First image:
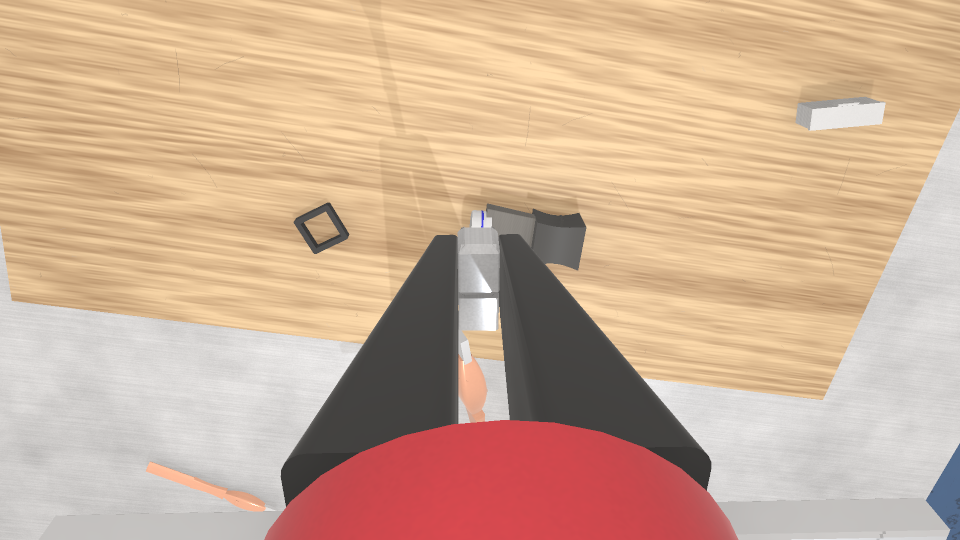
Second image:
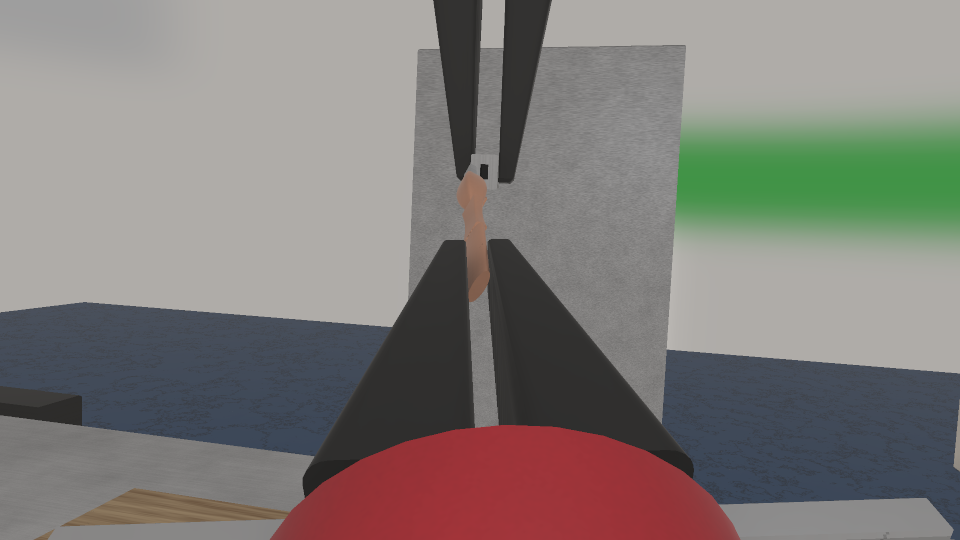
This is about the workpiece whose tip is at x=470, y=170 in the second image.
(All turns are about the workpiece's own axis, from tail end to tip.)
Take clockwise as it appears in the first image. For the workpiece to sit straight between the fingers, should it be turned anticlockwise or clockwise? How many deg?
clockwise, 29.3°

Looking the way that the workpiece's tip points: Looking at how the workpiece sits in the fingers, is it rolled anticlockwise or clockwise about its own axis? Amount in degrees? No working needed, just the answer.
clockwise, 29.3°

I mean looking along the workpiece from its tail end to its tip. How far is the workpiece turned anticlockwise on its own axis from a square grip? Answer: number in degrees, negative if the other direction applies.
-29.3
